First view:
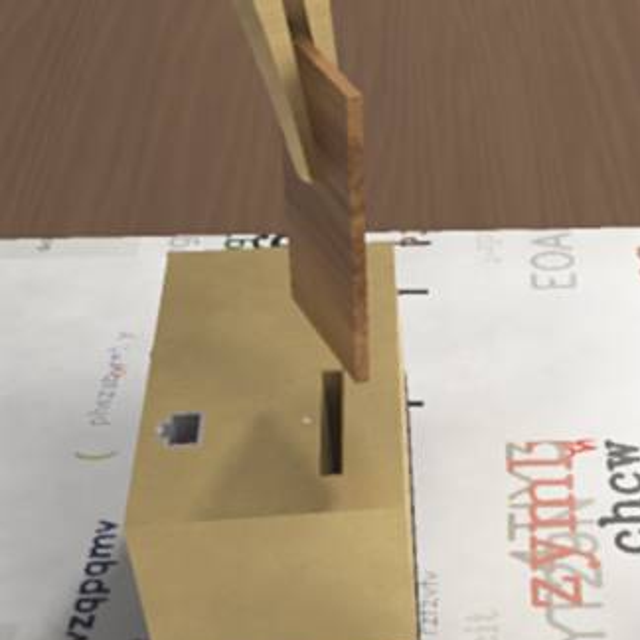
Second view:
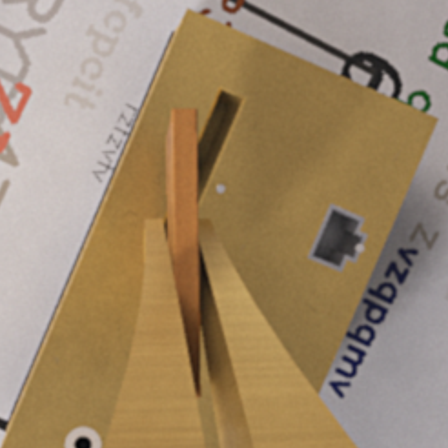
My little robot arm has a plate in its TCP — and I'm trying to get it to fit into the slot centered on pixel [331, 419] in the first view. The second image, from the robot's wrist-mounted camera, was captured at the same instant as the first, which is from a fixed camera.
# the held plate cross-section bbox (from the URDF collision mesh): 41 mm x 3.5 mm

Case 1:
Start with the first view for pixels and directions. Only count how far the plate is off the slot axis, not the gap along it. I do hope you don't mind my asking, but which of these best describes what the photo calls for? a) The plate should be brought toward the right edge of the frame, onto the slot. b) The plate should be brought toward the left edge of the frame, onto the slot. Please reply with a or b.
b
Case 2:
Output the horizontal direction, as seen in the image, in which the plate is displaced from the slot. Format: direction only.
right
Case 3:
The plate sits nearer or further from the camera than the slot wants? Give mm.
Further, 12.9 mm.
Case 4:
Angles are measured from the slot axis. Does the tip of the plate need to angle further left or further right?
Further right
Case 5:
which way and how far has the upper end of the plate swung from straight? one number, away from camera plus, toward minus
-2°
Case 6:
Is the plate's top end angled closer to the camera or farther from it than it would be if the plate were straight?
It's angled closer to the camera.
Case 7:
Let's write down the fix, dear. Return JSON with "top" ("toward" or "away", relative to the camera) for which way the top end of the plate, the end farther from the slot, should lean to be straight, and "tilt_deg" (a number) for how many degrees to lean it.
{"top": "away", "tilt_deg": 2}
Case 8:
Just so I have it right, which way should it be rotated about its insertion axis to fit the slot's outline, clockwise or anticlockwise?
Clockwise
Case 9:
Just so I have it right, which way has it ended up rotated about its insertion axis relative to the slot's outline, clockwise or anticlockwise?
Anticlockwise
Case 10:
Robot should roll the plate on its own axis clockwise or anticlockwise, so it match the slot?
clockwise
